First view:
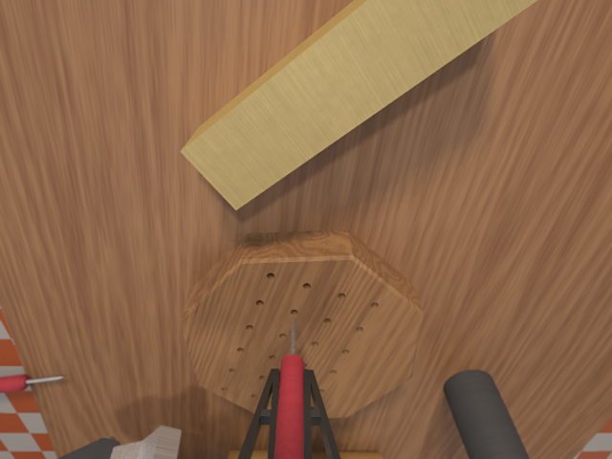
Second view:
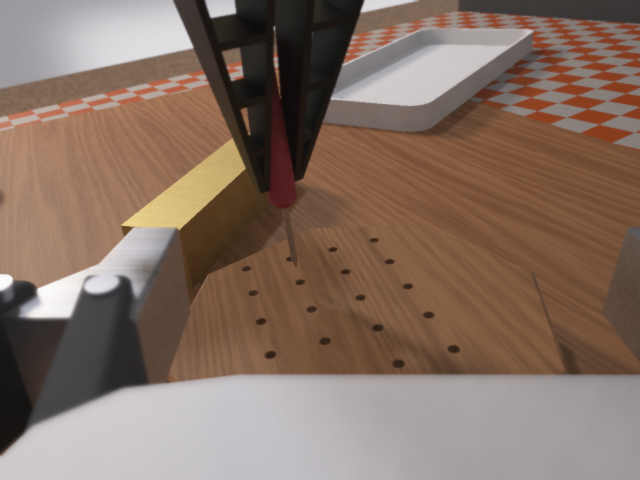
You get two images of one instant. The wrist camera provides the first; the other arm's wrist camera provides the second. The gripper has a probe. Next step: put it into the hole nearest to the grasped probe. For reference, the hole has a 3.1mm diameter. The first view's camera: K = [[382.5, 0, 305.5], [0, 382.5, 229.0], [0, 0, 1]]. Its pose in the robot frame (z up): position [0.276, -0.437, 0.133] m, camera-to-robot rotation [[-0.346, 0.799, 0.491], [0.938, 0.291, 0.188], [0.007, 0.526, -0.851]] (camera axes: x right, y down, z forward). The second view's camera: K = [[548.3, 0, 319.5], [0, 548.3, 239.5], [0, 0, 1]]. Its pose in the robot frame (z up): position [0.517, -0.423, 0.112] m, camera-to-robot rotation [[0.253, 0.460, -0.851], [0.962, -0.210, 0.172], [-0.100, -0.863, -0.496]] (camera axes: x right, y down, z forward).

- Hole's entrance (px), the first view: (294, 312)
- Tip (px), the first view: (294, 318)
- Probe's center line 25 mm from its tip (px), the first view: (292, 368)
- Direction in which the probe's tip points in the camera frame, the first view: [0.00, -0.47, 0.88]
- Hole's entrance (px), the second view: (300, 282)
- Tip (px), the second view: (296, 267)
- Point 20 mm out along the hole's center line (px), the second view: (292, 224)
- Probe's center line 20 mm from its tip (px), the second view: (284, 207)
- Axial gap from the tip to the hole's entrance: 4.7 mm
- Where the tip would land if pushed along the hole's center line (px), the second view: (297, 280)
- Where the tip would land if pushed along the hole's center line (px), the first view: (294, 309)
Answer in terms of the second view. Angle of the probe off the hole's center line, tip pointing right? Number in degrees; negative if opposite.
2
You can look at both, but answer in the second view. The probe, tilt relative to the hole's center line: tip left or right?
Right
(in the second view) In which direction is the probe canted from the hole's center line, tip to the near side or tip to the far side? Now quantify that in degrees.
Near side, 3 degrees
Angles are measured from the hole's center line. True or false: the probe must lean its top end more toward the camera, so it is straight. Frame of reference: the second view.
True
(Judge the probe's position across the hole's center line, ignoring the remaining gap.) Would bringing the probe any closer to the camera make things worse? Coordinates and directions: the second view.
No
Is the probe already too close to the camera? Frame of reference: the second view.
No
